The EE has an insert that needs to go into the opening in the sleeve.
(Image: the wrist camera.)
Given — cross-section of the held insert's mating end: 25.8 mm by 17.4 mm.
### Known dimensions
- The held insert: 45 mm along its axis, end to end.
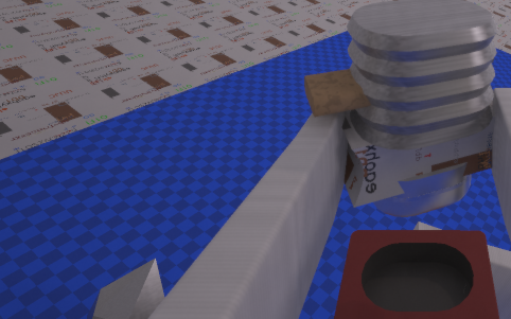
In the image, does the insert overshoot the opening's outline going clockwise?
No.
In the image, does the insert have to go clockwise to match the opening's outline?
Yes.
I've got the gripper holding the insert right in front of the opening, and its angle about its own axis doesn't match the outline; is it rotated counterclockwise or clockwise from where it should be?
It's rotated 23.3° counterclockwise from where it should be.
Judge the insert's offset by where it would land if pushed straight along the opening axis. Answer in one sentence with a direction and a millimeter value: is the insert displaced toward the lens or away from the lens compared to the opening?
It is displaced 2 mm away from the lens.
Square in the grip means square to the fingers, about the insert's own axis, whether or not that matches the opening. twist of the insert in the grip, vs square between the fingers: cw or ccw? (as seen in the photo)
ccw
